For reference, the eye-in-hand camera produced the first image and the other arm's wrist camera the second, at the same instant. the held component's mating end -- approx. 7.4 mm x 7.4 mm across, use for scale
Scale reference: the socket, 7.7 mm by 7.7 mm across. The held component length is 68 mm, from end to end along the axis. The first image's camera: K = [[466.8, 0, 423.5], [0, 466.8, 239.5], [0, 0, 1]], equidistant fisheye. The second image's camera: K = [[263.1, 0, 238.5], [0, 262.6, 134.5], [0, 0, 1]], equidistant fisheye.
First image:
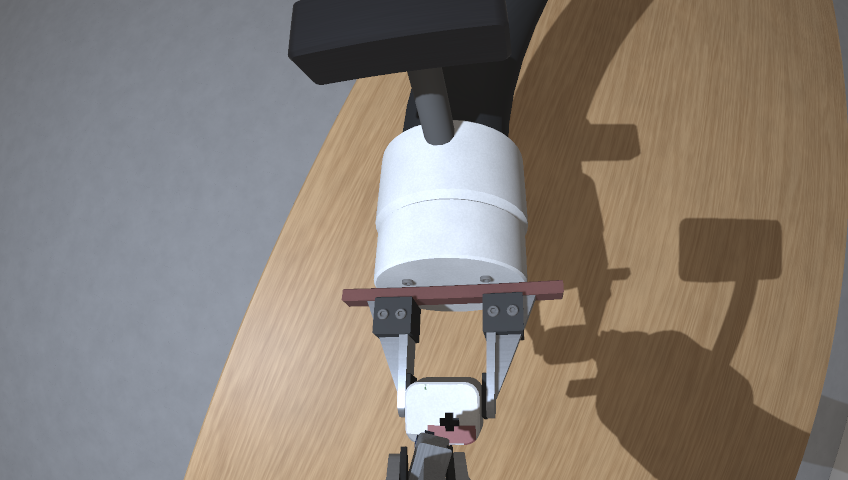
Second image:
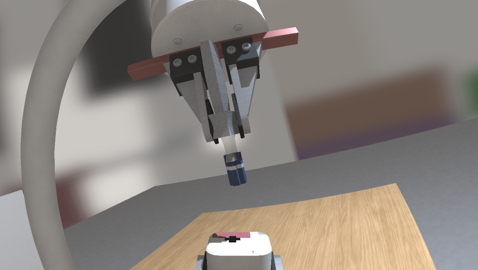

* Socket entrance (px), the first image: (449, 422)
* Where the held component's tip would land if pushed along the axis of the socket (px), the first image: (441, 422)
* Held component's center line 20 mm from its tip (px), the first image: (427, 459)

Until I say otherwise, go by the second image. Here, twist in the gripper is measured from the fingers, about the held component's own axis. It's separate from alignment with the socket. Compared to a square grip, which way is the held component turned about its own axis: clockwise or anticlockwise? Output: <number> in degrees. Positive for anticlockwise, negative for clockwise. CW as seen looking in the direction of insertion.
-16.0
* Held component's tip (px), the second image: (238, 183)

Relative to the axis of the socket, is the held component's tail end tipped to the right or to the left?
Left

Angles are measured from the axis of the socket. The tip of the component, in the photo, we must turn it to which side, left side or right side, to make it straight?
left

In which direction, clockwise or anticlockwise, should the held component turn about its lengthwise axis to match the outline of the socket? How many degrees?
16.0° anticlockwise

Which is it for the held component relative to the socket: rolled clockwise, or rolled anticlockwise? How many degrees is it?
16.0° clockwise
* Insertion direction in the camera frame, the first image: [0.21, 0.16, 0.96]
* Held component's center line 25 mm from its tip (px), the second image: (226, 131)
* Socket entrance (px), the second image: (232, 239)
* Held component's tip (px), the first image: (426, 440)
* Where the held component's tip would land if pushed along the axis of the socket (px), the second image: (238, 238)
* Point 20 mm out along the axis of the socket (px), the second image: (232, 200)

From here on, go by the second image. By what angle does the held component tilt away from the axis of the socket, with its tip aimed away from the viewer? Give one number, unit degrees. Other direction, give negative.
-1.4

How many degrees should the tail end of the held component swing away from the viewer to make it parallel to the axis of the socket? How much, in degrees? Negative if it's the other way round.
-1.4
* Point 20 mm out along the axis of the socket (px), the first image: (440, 434)
